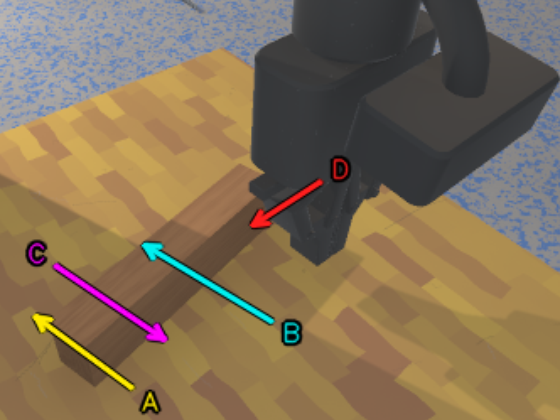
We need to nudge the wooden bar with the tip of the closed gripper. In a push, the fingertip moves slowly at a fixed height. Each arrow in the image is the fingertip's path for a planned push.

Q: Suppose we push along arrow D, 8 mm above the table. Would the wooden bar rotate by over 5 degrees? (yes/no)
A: no
